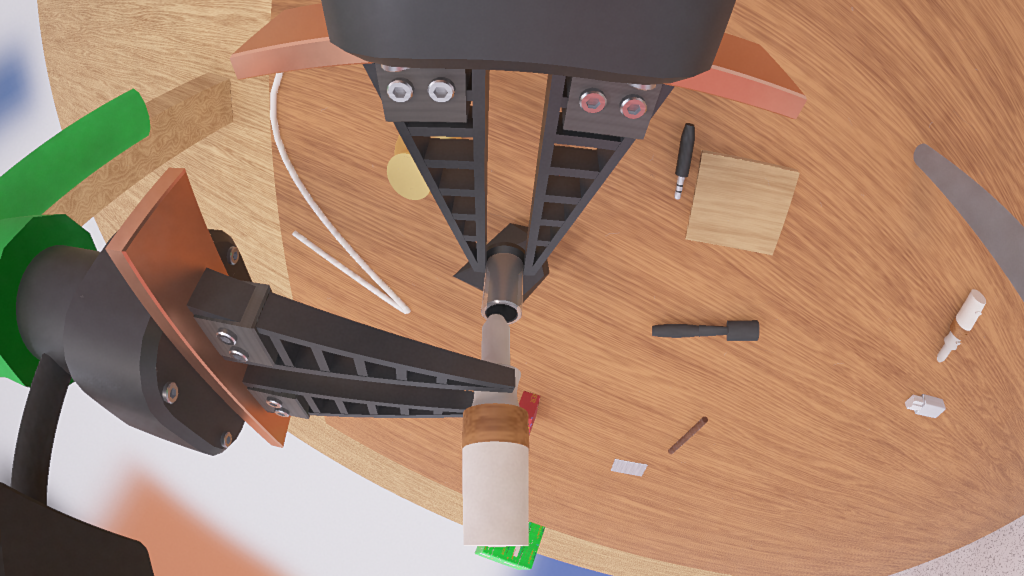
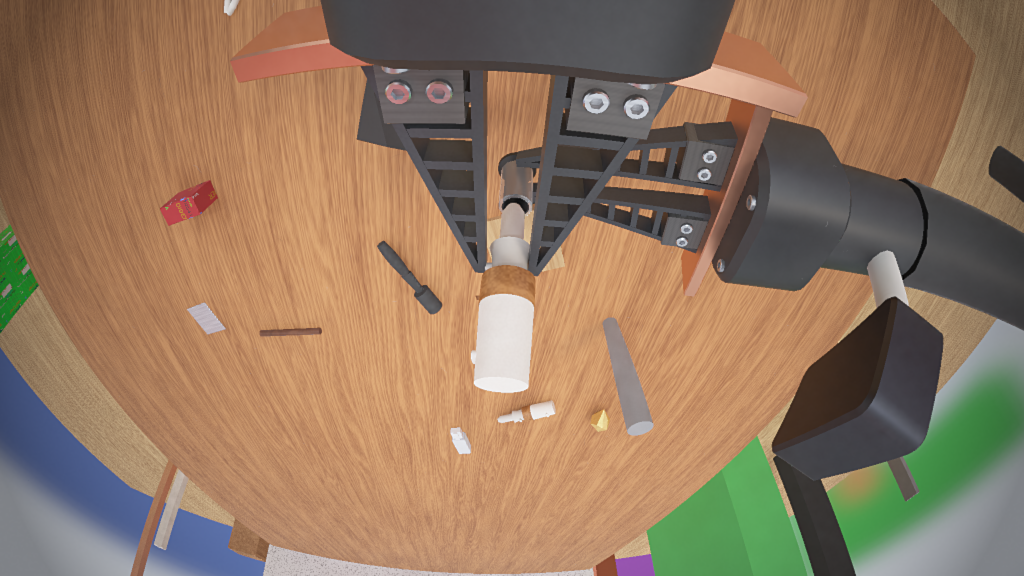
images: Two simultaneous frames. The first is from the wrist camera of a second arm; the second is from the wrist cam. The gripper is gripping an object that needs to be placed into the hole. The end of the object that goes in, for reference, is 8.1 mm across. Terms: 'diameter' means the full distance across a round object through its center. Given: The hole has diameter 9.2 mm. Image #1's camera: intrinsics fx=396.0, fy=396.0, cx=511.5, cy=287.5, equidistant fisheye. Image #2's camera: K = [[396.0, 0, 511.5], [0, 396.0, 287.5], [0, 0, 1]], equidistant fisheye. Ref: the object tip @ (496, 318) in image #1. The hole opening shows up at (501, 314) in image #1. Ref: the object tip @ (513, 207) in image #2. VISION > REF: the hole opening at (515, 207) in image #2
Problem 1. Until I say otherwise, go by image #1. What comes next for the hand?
Swing the object's tail end 3° to the left, pivoting on its tip. Move the object 1.5 mm to the right. Then push it straight in.
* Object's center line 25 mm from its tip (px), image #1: (495, 396)
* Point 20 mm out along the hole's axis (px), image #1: (497, 373)
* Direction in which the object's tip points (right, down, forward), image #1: [-0.02, -0.78, 0.62]
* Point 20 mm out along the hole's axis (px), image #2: (513, 250)
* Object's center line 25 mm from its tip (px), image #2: (509, 266)
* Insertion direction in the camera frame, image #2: [0.04, -0.83, 0.55]
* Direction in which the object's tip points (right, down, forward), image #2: [0.06, -0.86, 0.50]
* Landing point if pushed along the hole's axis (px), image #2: (514, 204)
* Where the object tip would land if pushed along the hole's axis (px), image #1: (496, 314)
